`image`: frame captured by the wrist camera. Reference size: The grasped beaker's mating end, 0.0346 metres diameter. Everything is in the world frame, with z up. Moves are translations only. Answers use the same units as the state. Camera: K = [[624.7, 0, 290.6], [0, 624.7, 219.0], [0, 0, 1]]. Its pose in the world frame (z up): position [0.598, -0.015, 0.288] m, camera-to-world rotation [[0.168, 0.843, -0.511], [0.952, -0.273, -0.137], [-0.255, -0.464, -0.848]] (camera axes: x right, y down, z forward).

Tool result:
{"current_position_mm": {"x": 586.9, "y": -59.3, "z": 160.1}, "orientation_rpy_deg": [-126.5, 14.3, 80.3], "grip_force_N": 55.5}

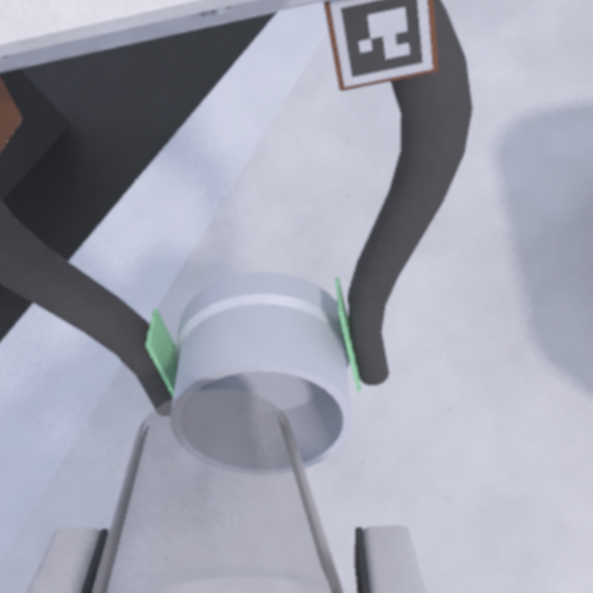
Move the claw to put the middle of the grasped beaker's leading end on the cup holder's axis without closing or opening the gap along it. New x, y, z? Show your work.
Now at {"x": 586.9, "y": -59.3, "z": 160.1}
Move by {"x": 3.7, "y": 7.8, "z": -7.9}
x: 586.9 + 3.7 = 590.6
y: -59.3 + 7.8 = -51.5
z: 160.1 - 7.9 = 152.2
Final answer: {"x": 590.6, "y": -51.5, "z": 152.2}
